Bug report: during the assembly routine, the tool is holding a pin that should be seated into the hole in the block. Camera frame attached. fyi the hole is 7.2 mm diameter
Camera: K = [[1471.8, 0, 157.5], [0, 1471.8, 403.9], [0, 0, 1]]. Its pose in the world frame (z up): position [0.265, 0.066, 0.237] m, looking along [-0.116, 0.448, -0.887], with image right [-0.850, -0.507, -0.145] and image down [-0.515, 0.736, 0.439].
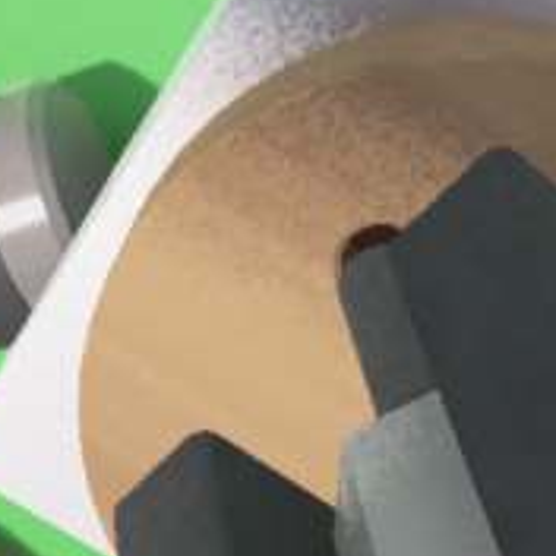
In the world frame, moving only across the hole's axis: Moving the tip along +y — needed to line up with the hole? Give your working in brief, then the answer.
Move right ≈ 0.1 mm, along [-0.84, -0.55, 0.00]
Move farther from the camera ≈ 5.3 mm, along [-0.55, 0.84, 0.00]
y: 0.1 × -0.55 + 5.3 × 0.84 = 4.4 mm
So: Yes
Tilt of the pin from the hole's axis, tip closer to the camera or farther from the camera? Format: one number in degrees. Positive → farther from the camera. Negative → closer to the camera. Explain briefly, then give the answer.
Tip at [380, 278]
20 mm back along its center line: [440, 442]
If it were straight, that would be at [376, 391]
The difference has a component of 54.9 px farther from the camera
At about 13.77 px/mm, that's 54.9 / 13.77 = 4.0 mm
Its back end leans asin(4.0 / 20) = 12° that way, so its tip points closer to the camera
So: -12
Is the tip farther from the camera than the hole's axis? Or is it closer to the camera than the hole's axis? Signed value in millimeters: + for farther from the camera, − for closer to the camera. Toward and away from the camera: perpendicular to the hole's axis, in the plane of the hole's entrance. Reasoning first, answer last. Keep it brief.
Tip at [380, 278], hole at [381, 265]
Gap along the axis ≈ 16.9 mm
Pushed straight in, it lands at [382, 207]
Its miss has a component of 58.0 px closer to the camera
Scale that way ≈ 10.86 px/mm
Offset = 58.0 / 10.86 = 5.3 mm
So: -5.3
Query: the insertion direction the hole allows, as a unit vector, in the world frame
[0.00, 0.00, -1.00]
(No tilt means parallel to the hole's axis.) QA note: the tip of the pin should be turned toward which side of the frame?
Right
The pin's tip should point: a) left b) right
b
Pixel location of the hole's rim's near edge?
[382, 226]
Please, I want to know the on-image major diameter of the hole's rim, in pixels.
83 px
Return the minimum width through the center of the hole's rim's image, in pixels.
76 px
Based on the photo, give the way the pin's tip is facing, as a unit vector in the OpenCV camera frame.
[-0.08, -0.61, 0.79]
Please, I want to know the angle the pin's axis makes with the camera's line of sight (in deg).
35 degrees
